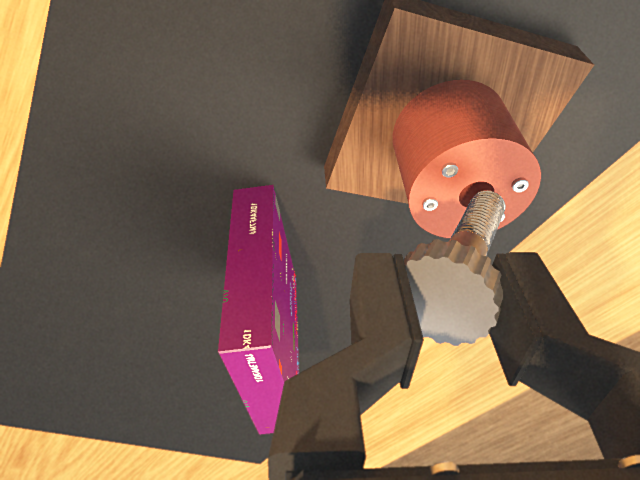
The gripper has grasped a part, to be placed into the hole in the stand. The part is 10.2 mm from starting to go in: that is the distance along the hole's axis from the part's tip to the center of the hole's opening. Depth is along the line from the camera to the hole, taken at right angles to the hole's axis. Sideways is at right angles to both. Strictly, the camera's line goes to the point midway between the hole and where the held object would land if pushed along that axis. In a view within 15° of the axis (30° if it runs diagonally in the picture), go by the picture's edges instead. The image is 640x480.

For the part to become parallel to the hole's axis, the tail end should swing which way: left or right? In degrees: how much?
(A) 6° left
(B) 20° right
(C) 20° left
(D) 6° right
B
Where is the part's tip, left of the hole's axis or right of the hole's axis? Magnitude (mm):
right, 2.3 mm
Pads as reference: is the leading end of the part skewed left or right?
right
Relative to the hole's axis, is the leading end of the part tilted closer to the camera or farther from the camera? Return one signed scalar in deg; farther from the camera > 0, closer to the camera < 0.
26
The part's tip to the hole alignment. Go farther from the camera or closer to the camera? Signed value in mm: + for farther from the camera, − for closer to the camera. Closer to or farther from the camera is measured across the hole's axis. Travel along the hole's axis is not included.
3.6
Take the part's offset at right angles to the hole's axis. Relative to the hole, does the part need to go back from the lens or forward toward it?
Back from the lens, 3.6 mm.
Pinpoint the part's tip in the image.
(488,205)
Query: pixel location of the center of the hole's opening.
(476,195)
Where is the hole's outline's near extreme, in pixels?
(471,183)
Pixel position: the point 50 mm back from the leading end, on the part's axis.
(450,284)
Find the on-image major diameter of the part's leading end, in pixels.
34 px
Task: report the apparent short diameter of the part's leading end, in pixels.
29 px
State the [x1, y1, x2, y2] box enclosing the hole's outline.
[458, 181, 494, 208]
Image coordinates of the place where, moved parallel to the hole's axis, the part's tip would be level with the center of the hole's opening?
(480,186)
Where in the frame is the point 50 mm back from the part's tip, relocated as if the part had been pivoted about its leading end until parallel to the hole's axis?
(539,323)
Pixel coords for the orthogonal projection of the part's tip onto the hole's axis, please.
(484,214)
